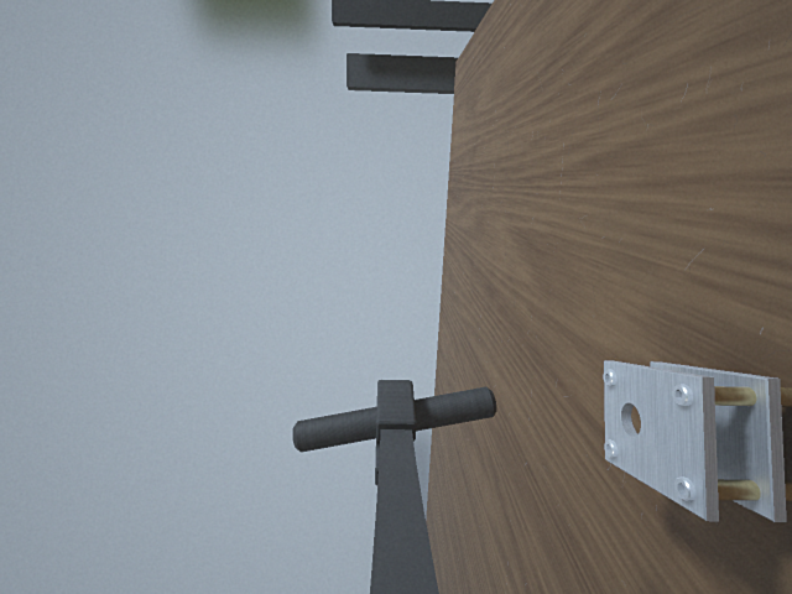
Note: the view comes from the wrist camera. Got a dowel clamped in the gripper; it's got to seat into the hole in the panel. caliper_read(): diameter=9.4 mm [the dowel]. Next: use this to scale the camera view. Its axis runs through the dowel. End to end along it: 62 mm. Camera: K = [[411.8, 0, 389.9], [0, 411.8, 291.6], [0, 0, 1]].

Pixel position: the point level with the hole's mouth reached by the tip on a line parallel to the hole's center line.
[637, 403]

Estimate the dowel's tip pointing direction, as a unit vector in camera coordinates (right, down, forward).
[0.98, -0.18, 0.01]

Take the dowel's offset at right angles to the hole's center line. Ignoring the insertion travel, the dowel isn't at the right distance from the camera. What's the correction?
Move it farther from the camera.

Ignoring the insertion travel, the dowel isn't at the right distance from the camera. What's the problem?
It's too close to the camera.

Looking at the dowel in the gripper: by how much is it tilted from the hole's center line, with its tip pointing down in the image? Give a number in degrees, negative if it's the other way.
-11.0

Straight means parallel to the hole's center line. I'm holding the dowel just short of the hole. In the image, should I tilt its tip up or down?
Down

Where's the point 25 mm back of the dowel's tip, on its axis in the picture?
[414, 415]

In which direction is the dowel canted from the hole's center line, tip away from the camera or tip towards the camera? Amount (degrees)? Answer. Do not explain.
3.7° towards

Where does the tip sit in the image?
[493, 401]

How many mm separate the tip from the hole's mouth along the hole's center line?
45 mm

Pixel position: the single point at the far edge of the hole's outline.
[621, 419]

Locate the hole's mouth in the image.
[630, 419]
